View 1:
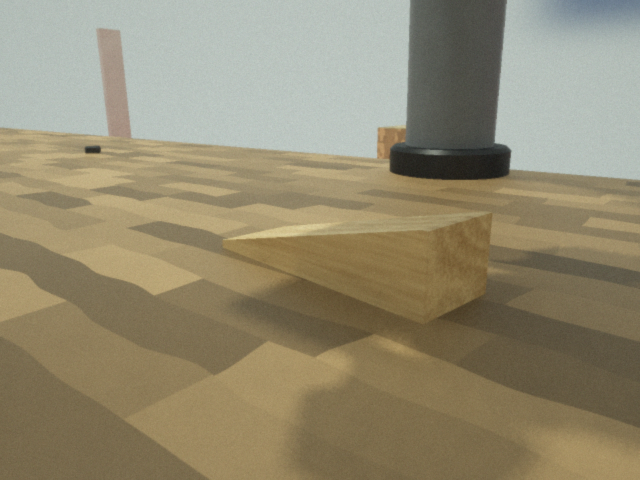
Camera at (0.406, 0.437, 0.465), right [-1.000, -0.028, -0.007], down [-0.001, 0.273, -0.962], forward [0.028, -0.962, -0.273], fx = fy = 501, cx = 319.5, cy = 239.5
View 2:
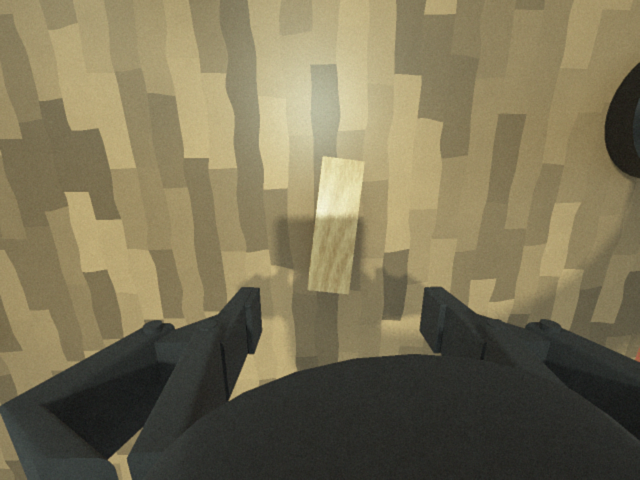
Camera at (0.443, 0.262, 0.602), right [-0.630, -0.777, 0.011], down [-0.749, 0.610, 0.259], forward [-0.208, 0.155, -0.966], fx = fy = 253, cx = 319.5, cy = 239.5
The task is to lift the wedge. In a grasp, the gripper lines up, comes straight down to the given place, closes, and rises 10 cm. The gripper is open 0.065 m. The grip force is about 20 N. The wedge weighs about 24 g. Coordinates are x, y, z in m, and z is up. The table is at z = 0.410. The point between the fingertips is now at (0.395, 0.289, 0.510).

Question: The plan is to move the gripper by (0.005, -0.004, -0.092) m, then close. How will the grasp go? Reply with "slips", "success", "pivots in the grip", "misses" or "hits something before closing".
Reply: success

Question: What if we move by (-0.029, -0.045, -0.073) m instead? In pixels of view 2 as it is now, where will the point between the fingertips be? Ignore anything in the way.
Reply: (409, 244)

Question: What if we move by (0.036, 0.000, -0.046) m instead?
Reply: (294, 221)
